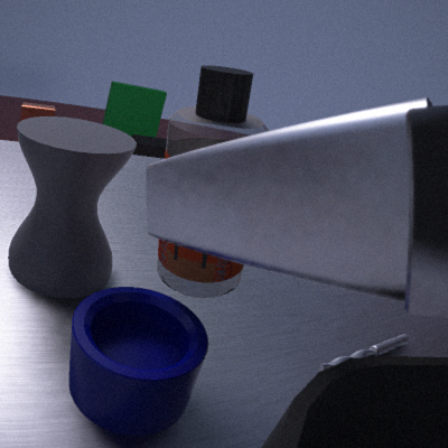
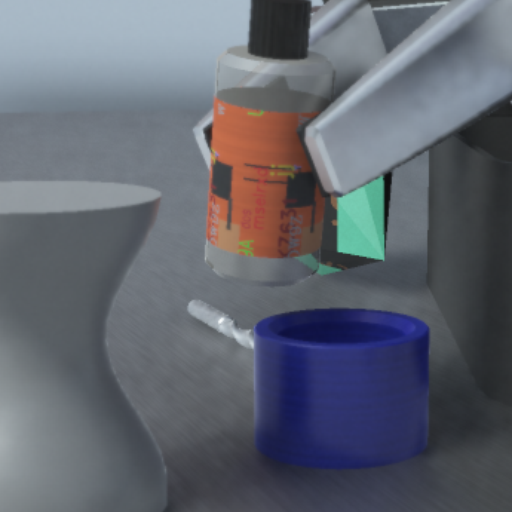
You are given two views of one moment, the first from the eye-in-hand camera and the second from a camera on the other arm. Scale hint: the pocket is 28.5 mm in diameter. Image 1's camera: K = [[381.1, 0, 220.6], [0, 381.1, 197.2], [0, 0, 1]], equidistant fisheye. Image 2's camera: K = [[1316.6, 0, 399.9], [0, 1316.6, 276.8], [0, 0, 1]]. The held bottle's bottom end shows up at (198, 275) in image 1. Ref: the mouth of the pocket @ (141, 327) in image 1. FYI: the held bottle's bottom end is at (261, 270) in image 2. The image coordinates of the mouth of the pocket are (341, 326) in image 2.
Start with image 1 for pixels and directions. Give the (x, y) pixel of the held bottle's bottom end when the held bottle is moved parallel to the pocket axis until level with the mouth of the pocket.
(191, 299)
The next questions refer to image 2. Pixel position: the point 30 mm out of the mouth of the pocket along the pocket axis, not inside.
(342, 191)
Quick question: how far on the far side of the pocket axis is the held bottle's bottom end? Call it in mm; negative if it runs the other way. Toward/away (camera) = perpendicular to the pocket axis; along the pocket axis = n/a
14.4
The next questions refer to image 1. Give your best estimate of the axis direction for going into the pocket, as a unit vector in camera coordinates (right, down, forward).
[-0.27, 0.90, 0.33]
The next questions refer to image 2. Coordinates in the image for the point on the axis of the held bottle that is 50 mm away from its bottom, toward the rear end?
(277, 52)
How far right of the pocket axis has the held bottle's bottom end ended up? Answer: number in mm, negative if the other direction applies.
-18.0
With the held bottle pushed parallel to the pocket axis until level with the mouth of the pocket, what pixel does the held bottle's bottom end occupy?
(262, 312)
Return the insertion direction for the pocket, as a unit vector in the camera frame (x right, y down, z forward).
[-0.01, 0.98, 0.19]
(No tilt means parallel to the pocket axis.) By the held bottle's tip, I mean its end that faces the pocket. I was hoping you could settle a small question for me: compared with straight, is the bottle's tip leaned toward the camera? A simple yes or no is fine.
No
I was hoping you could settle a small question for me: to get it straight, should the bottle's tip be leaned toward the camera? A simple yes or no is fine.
Yes
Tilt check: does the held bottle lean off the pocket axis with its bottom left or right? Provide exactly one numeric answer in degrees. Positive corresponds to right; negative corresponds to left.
-5
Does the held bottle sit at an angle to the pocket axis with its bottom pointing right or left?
left
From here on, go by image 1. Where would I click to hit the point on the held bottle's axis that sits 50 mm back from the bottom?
(220, 115)
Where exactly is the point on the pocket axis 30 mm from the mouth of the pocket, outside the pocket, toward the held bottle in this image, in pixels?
(163, 235)
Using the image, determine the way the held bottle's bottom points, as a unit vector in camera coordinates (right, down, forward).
[-0.14, 0.89, 0.43]
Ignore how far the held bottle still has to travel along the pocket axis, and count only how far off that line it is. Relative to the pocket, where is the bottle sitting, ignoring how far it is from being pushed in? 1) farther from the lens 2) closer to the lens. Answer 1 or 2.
1
